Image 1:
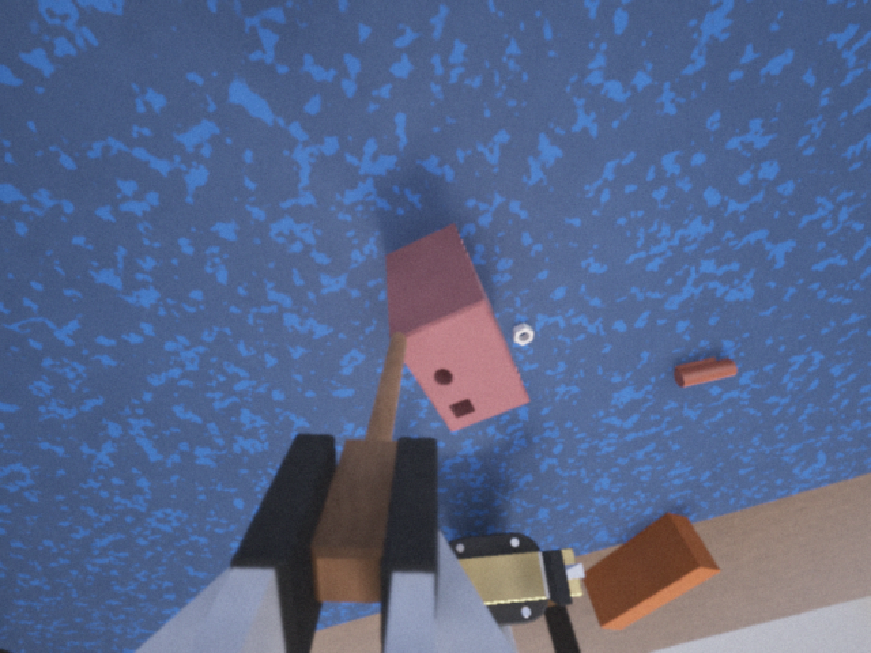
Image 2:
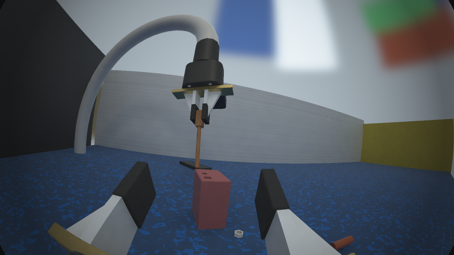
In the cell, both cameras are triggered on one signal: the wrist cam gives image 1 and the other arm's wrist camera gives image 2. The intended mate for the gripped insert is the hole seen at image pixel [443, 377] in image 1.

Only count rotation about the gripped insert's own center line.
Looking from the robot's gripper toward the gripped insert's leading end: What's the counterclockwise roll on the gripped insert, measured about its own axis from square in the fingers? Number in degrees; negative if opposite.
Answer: 0
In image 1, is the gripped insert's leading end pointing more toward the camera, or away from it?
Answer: away
